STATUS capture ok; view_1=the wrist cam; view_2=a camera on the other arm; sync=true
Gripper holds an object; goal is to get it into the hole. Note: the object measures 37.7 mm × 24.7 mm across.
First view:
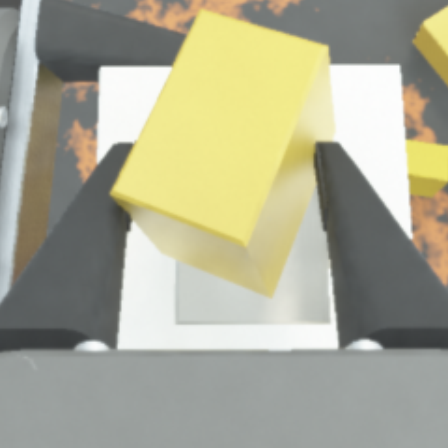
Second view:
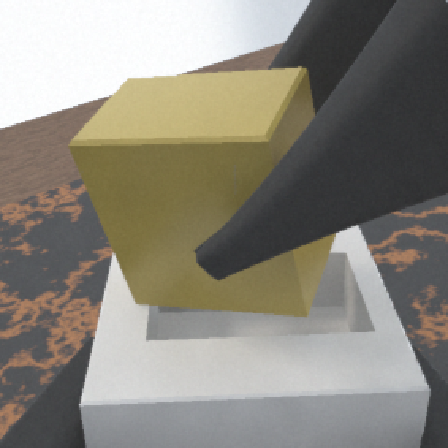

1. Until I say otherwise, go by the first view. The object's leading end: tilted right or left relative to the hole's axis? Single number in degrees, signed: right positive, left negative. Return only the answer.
8.7
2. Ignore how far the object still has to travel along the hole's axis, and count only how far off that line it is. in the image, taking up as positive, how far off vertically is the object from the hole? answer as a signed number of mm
+3.9 mm
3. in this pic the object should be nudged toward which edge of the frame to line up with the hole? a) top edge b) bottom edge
b
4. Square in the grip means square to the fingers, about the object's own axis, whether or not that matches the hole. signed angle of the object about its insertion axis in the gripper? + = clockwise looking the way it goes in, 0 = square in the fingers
+23.6°
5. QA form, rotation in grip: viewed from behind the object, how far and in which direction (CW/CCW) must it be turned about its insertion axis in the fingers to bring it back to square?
23.6° CCW
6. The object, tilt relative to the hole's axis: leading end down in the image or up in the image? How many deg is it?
12.3° down
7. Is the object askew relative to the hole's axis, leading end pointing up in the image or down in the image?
Down
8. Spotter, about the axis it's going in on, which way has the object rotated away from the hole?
Clockwise
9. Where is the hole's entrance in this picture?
(250, 213)
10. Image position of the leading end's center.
(250, 192)
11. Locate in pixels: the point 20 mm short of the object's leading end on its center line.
(237, 159)
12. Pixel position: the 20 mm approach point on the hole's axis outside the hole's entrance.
(253, 204)
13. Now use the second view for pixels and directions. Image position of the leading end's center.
(237, 272)
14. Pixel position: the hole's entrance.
(255, 292)
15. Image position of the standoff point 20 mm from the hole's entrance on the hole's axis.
(255, 209)
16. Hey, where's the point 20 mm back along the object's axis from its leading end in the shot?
(215, 196)
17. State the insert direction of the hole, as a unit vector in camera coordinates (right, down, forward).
[0.00, 0.87, 0.49]
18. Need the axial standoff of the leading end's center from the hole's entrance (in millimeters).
5.3
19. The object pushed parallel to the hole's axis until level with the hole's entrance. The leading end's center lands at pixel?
(237, 293)
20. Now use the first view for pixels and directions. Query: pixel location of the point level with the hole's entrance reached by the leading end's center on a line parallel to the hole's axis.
(250, 195)
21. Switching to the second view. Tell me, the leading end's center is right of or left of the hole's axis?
Left
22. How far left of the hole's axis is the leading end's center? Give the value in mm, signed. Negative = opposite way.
3.9
